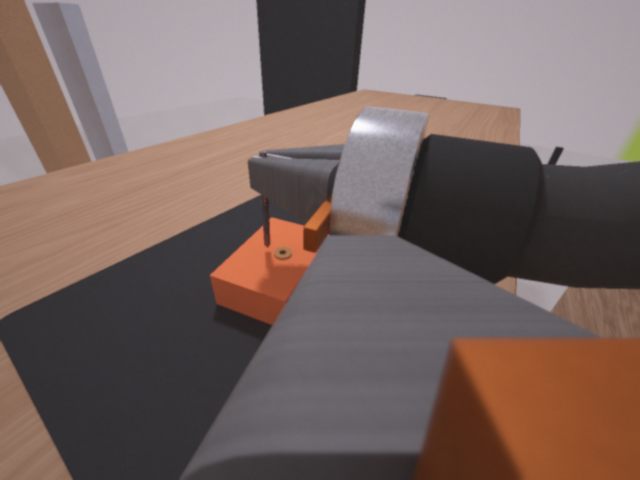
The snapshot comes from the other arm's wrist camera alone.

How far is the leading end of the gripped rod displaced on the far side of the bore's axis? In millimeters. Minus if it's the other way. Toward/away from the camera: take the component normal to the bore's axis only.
5

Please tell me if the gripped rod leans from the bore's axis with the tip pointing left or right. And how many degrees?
1 deg left

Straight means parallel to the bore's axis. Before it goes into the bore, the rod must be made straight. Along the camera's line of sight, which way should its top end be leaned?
Toward the camera

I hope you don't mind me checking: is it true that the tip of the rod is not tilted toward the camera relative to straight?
No
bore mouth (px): (282, 252)
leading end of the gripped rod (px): (267, 247)
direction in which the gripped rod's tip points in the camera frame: [-0.06, 0.85, 0.52]
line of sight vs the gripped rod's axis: 54 deg
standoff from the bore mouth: 1 mm
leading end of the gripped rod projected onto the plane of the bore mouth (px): (267, 248)
